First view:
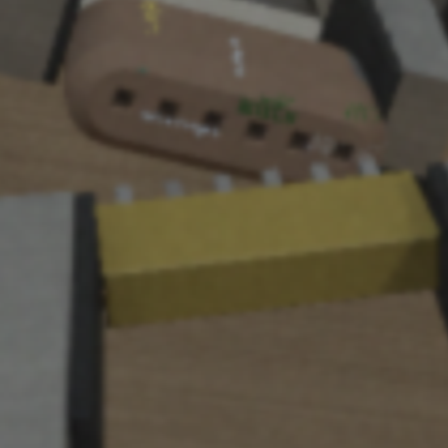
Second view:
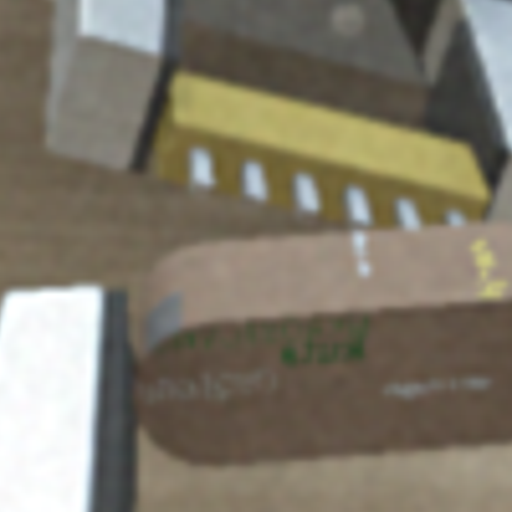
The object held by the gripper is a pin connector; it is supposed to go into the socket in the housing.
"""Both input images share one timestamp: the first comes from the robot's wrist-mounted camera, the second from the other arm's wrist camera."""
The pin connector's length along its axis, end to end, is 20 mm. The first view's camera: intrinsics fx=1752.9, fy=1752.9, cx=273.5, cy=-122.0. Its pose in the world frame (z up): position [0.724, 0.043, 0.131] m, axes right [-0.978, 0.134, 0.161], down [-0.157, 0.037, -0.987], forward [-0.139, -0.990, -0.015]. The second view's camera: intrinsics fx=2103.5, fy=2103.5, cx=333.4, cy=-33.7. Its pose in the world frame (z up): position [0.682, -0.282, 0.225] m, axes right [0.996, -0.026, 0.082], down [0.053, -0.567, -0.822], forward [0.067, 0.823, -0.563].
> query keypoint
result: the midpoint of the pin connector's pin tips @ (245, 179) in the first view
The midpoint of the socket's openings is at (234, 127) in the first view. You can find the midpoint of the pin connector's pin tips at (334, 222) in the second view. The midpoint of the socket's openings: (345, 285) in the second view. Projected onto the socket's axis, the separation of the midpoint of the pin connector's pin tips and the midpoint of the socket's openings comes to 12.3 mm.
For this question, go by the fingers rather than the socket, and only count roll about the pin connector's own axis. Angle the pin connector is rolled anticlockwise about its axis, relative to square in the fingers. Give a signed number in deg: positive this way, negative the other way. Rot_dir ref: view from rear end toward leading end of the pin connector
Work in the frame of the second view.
0

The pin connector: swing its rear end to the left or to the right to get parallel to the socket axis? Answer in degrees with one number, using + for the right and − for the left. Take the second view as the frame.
+2

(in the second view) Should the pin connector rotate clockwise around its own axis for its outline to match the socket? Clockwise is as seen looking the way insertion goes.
yes
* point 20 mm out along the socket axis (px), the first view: (253, 216)
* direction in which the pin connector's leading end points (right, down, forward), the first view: [-0.15, -0.32, 0.94]
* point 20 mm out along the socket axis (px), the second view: (328, 187)
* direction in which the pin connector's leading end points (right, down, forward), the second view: [0.11, 0.32, -0.94]
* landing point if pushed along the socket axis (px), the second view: (344, 285)
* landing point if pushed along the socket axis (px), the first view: (235, 127)
